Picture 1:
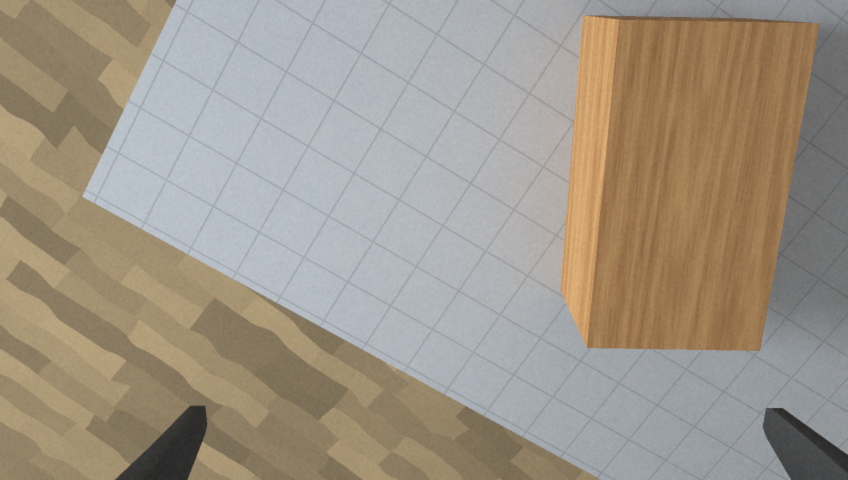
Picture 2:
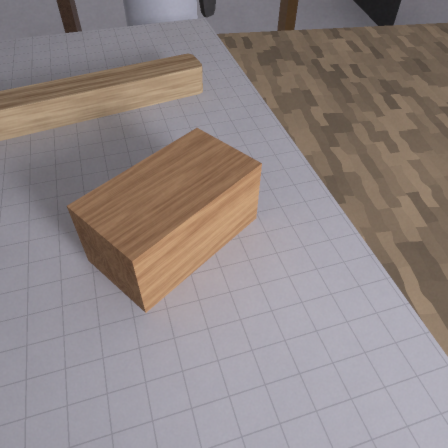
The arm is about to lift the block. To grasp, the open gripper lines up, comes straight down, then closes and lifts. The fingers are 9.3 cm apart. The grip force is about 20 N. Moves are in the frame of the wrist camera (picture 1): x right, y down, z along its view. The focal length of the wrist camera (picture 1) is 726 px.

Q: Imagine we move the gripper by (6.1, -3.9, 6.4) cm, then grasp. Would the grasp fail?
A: Yes.

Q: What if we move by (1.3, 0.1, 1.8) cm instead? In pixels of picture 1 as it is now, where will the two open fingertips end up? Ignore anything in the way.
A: (304, 398) and (790, 400)

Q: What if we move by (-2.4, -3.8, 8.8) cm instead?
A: (214, 208) and (537, 209)

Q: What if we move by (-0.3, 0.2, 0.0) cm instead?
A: (191, 425) and (748, 427)
